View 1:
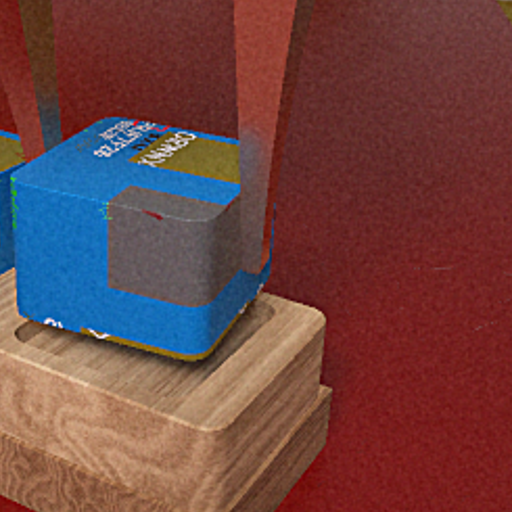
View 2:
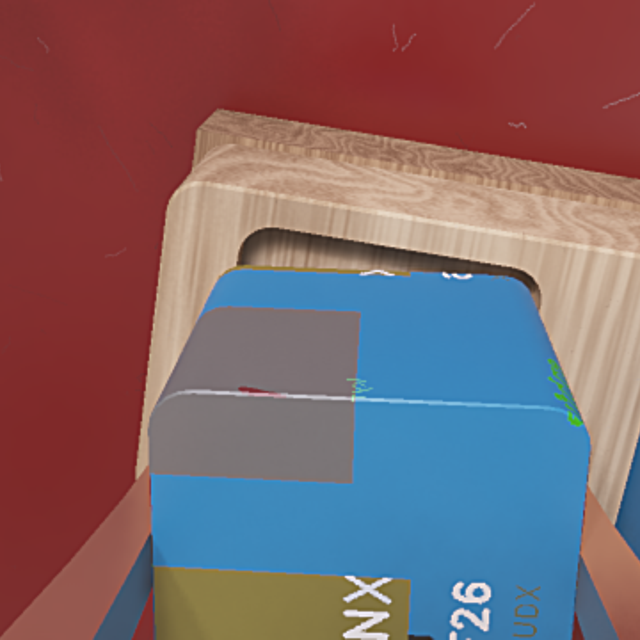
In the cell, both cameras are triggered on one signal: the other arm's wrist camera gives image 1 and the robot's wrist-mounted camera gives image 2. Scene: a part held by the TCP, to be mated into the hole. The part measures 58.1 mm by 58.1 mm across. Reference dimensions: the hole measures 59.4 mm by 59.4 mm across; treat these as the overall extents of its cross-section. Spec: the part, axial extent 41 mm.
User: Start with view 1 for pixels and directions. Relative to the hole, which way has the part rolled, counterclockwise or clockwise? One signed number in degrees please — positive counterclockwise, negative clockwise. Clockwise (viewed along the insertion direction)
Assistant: +8
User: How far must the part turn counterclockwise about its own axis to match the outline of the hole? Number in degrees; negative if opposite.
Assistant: -8
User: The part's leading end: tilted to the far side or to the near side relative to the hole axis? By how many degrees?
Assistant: 0°
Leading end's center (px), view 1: [149, 291]
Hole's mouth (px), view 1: [149, 321]
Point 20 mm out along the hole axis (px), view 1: [150, 262]
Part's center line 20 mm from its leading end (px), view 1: [150, 230]
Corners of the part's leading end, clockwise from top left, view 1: [8, 314], [108, 232], [275, 271], [201, 365]
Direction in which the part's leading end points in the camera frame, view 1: [-0.06, 0.89, 0.45]
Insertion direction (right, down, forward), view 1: [-0.06, 0.89, 0.45]
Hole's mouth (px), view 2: [369, 385]
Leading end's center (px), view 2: [368, 414]
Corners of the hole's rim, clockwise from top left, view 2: [242, 221], [548, 273], [487, 536], [204, 489]
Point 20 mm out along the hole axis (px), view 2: [367, 448]
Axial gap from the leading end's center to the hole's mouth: 10 mm
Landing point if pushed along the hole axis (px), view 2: [369, 384]
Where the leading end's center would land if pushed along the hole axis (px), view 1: [149, 321]
